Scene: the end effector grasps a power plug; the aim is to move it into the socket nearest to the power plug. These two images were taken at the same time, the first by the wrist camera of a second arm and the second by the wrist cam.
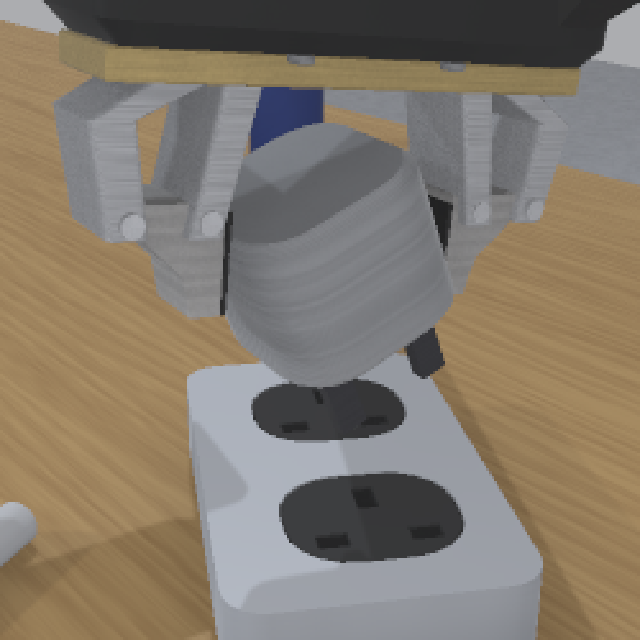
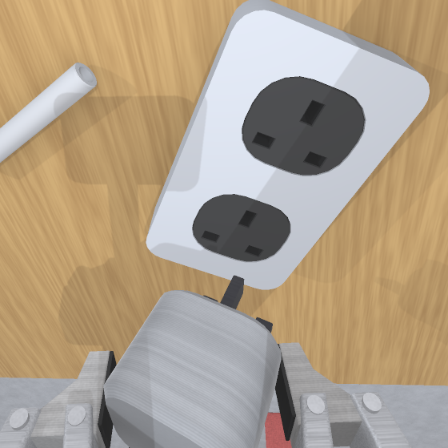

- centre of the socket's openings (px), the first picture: (371, 513)
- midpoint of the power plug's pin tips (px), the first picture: (366, 379)
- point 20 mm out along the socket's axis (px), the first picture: (372, 439)
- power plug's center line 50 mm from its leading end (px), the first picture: (298, 191)
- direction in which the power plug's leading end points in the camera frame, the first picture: [0.29, 0.76, 0.58]
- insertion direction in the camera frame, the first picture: [0.00, 0.91, 0.41]
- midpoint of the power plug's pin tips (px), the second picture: (238, 295)
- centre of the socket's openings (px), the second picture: (240, 230)
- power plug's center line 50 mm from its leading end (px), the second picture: (172, 441)
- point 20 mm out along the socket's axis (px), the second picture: (241, 265)
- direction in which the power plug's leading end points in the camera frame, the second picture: [0.45, -0.52, 0.73]
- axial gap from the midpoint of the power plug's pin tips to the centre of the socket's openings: 35.4 mm
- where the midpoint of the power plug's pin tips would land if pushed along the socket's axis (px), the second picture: (237, 229)
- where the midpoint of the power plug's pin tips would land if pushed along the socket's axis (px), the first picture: (364, 514)
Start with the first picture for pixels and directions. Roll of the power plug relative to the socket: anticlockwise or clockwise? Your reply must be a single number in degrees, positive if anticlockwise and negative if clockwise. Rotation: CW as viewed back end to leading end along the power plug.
21
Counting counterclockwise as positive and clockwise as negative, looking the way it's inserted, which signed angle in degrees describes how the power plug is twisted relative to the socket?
21°
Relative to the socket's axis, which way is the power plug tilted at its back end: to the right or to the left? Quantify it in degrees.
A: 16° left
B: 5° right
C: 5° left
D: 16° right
A
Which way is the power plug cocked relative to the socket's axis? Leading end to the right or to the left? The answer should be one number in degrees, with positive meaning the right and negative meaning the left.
16
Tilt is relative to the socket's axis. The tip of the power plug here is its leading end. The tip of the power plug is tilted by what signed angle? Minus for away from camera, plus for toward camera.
-14°
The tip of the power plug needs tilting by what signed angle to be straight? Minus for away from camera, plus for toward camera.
+14°
